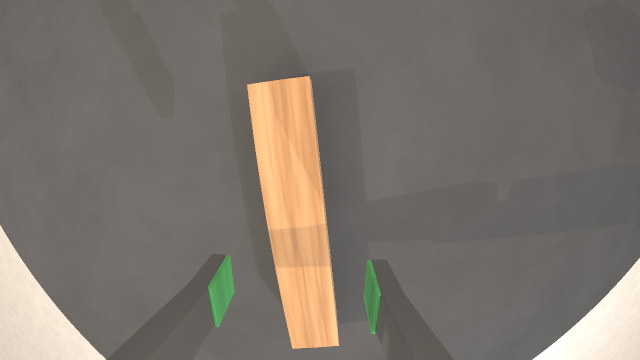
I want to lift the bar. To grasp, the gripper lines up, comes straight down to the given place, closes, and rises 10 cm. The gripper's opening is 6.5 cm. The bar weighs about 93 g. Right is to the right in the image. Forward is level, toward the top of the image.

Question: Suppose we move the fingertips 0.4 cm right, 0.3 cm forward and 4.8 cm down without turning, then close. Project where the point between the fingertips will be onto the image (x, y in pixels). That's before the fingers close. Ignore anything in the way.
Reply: (310, 232)

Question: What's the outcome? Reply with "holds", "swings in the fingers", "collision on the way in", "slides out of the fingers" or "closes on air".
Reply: holds

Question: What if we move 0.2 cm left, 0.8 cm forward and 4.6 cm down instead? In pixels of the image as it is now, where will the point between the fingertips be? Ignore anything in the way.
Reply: (299, 226)

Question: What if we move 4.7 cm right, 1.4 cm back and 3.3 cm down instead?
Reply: (381, 268)

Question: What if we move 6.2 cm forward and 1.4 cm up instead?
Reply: (291, 153)

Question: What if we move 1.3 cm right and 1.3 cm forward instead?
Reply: (325, 255)

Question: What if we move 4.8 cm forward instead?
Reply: (295, 181)

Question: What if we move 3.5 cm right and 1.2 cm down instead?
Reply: (366, 264)

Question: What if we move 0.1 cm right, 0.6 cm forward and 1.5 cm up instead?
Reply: (298, 285)
